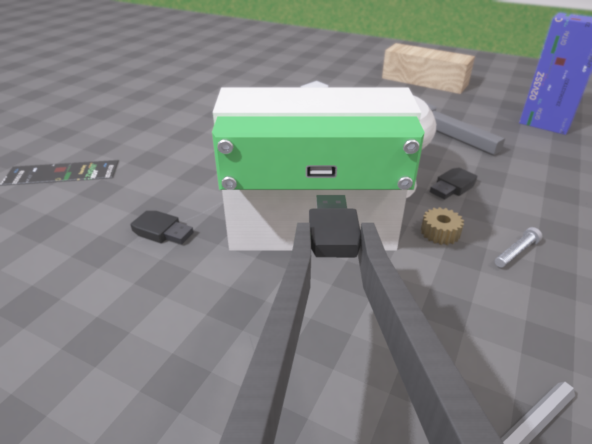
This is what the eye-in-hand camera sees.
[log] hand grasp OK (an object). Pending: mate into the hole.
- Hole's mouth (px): [321, 171]
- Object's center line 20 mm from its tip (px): [333, 227]
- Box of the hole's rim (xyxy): [307, 166, 335, 176]
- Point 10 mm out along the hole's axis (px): [322, 183]
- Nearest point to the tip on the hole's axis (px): [323, 195]
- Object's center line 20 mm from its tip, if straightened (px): [333, 228]
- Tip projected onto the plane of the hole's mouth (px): [328, 174]
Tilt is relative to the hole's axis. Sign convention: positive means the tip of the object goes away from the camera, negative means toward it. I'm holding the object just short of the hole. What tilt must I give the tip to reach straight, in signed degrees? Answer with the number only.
-2
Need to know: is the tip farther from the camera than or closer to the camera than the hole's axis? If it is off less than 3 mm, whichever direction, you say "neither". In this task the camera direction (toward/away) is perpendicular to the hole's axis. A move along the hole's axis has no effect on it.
neither
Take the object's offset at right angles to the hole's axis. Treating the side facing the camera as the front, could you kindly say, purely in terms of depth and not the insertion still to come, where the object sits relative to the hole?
Behind it
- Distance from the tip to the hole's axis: 3.5 mm
